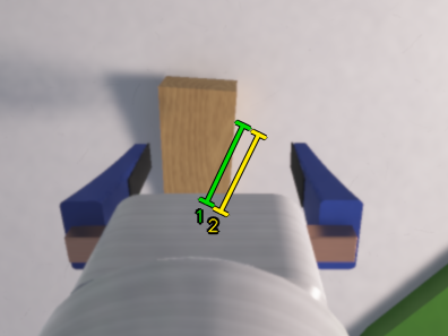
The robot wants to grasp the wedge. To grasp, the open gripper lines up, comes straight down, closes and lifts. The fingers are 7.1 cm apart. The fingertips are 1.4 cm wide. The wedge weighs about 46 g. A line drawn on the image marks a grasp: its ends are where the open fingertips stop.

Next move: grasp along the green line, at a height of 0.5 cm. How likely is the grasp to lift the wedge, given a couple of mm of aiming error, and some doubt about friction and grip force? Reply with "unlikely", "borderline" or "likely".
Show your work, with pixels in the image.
Open fingertips: (206, 202) and (243, 125)
Way in: a finger hits the wedge at (234, 130).
Answer: unlikely
